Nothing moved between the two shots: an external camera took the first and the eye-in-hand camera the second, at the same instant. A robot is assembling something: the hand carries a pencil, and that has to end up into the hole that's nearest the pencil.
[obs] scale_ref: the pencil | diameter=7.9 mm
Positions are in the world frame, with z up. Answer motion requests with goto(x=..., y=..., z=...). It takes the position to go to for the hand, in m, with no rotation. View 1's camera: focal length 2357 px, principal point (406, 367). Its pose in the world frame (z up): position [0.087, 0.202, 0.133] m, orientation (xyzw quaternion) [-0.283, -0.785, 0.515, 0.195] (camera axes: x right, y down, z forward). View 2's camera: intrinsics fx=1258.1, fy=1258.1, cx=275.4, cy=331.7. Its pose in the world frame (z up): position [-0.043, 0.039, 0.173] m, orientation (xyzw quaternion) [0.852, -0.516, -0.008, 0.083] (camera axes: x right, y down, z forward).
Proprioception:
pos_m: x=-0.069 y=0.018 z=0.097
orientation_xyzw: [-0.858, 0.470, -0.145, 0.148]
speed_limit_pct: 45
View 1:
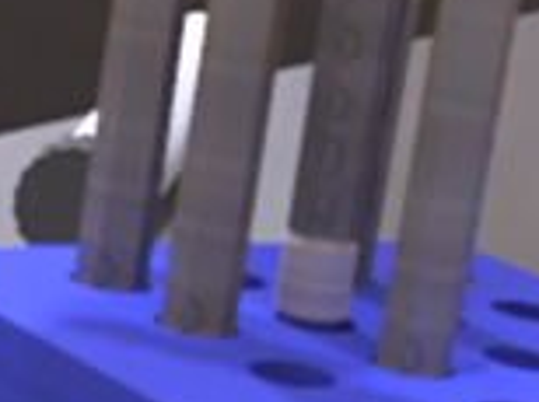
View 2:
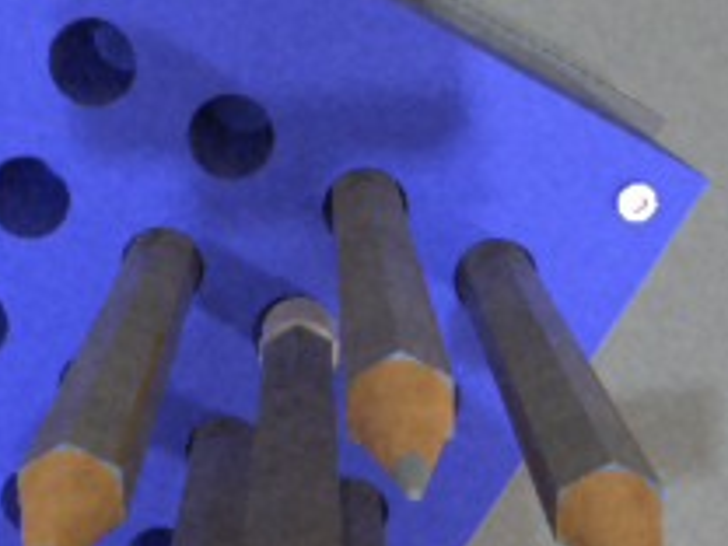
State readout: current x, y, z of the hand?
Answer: x=-0.069 y=0.018 z=0.097

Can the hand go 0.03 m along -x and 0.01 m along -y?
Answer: goto(x=-0.099, y=0.008, z=0.097)

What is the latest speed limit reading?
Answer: 45%
